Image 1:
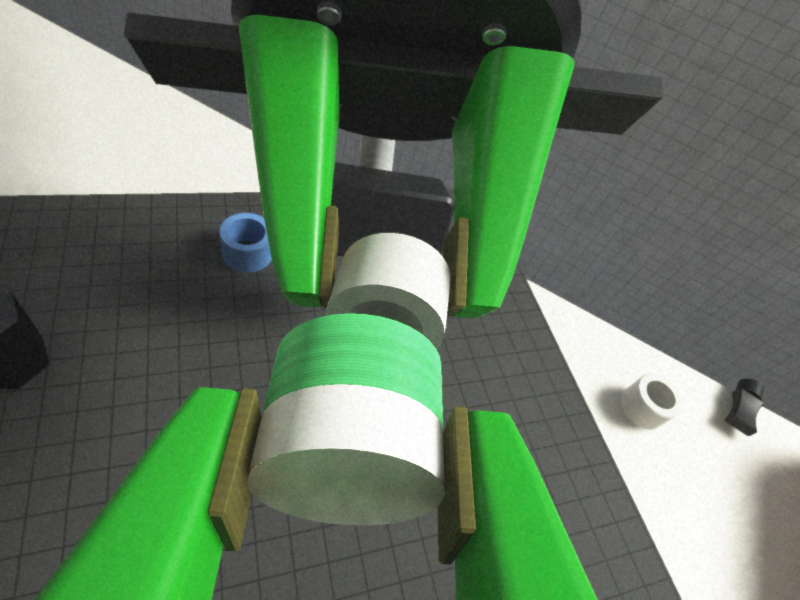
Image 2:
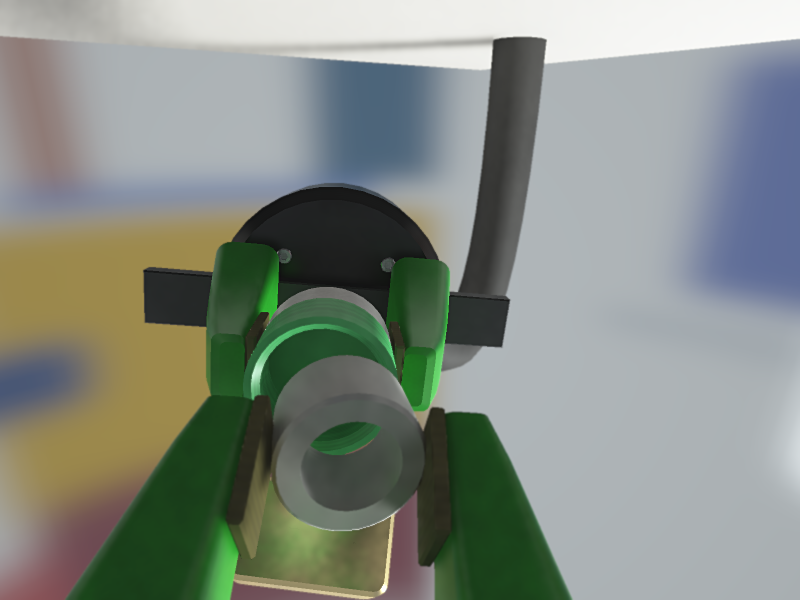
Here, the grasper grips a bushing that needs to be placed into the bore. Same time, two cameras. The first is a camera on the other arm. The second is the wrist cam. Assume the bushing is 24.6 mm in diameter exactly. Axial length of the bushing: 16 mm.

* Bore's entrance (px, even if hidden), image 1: (359, 366)
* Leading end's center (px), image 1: (384, 327)
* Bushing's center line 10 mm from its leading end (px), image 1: (392, 292)
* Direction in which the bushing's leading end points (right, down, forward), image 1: [-0.15, 0.73, -0.67]
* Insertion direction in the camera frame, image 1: [-0.03, 0.74, -0.67]
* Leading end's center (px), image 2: (341, 417)
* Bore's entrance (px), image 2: (321, 389)
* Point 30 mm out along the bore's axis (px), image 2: (310, 481)
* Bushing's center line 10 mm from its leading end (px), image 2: (348, 447)
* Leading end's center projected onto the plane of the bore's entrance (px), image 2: (342, 394)
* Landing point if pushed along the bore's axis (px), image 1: (381, 366)

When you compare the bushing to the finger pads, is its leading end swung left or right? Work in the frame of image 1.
Left

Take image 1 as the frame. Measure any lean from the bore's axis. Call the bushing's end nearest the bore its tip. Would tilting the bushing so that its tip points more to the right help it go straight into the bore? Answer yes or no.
yes

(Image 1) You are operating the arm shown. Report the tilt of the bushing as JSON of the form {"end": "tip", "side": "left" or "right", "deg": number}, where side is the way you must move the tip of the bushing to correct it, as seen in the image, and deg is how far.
{"end": "tip", "side": "right", "deg": 7}

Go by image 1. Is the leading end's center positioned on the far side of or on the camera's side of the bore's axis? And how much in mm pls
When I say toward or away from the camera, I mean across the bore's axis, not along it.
0.6 mm to the camera's side

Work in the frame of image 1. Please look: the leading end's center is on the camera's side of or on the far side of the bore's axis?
Camera's side

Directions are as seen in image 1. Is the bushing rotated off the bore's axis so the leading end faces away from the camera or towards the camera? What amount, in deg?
0°

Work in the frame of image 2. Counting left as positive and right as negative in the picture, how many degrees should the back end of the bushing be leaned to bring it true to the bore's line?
7°

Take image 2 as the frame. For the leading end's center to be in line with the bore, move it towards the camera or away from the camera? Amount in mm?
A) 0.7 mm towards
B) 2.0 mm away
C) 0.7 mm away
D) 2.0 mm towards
A
